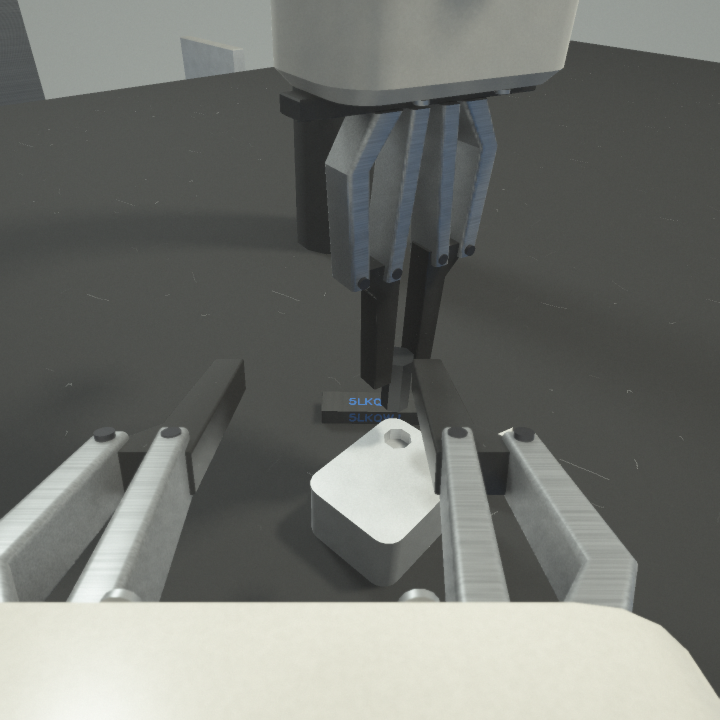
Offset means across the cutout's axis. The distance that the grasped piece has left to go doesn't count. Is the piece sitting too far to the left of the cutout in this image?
Yes
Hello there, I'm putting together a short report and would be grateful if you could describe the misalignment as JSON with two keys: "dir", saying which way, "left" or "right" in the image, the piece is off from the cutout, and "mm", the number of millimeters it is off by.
{"dir": "left", "mm": 3.3}
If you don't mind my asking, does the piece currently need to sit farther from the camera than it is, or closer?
closer
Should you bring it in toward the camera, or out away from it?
In toward the camera
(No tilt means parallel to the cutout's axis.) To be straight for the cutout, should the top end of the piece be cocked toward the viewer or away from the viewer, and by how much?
Away from the viewer, 2°
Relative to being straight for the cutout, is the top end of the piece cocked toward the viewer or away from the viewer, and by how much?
Toward the viewer, 2°
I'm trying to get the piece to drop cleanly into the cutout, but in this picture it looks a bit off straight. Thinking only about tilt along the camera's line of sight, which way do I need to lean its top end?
Away from the camera
